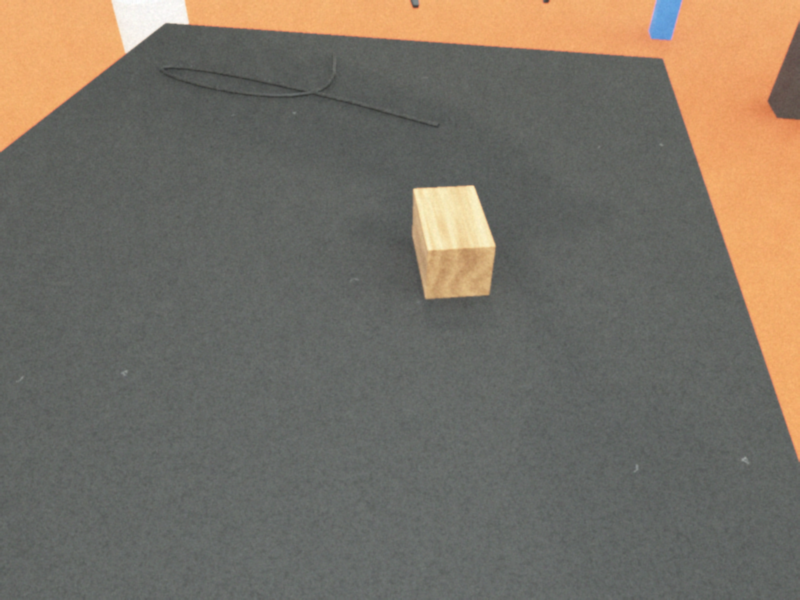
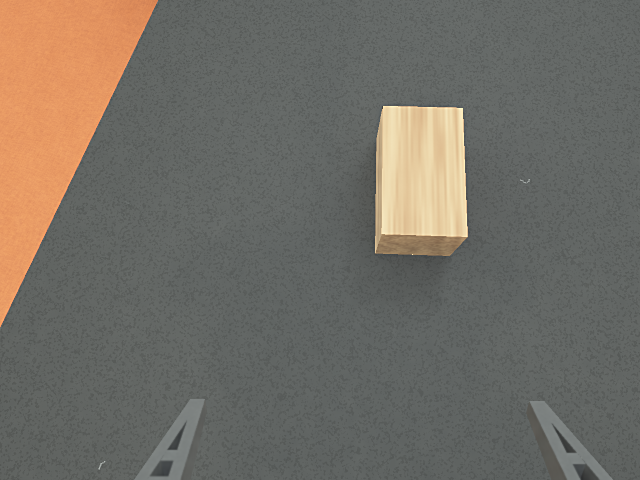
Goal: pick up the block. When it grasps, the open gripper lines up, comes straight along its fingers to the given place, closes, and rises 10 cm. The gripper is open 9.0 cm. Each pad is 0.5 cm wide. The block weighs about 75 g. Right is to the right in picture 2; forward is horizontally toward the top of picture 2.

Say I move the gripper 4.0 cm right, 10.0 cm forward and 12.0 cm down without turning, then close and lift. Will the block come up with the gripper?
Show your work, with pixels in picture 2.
Open fingertips: (337, 206) and (501, 206)
Their height above the table: 1.9 cm
Way in: clear.
The fingers overlap it by 3.1 cm from their tips.
Width at the pads: 4.2 cm
Once gripped, the pads press on it head-on.
Weight: about 75 g
Center of mass: (417, 183)
The pads can hold that.
Answer: Yes.
